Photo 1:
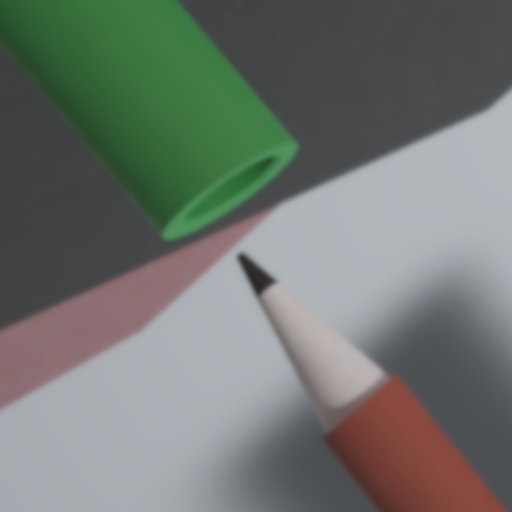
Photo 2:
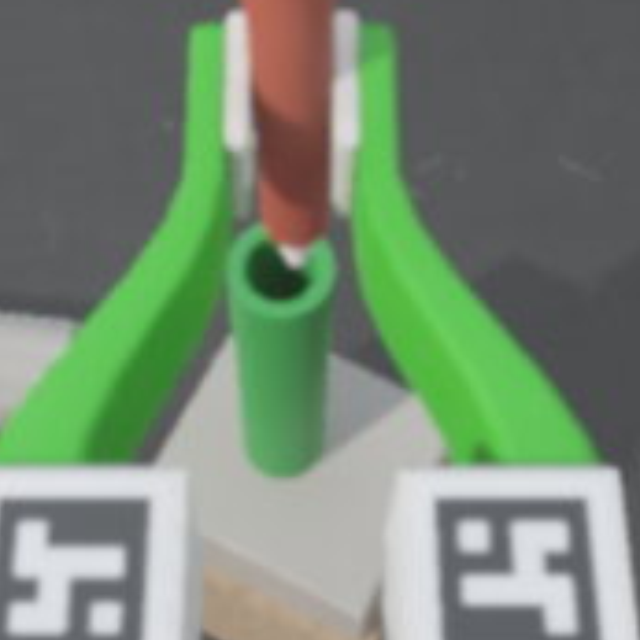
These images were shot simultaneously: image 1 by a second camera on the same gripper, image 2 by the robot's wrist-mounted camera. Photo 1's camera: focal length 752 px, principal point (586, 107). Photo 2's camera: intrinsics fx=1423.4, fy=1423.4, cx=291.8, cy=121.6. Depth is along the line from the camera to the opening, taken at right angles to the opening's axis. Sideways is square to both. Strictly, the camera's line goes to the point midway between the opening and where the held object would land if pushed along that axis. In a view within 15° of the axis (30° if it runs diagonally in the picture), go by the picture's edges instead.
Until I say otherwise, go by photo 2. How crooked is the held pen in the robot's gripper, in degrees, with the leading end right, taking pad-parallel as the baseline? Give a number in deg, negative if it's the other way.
1
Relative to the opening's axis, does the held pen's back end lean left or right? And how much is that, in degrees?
1 deg left
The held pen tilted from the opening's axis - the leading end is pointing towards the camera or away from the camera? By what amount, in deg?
5 deg away
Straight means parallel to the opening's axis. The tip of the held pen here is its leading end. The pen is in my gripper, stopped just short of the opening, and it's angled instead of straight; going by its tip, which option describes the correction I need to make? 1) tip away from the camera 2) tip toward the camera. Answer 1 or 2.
2
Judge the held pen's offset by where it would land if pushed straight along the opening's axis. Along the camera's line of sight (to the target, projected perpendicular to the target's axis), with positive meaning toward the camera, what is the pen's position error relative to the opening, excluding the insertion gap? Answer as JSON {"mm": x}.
{"mm": 2.9}
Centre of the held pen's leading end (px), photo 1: (239, 254)
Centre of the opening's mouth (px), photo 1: (233, 190)
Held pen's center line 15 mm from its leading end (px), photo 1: (338, 379)
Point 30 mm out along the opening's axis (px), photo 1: (430, 424)
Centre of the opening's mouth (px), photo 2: (280, 267)
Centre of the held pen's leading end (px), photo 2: (297, 269)
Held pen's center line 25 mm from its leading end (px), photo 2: (295, 195)
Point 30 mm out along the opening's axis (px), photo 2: (279, 159)
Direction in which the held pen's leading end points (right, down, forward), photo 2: [0.02, 0.44, 0.90]
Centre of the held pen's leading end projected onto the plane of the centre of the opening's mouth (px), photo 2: (297, 287)
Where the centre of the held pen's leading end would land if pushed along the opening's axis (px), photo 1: (201, 208)
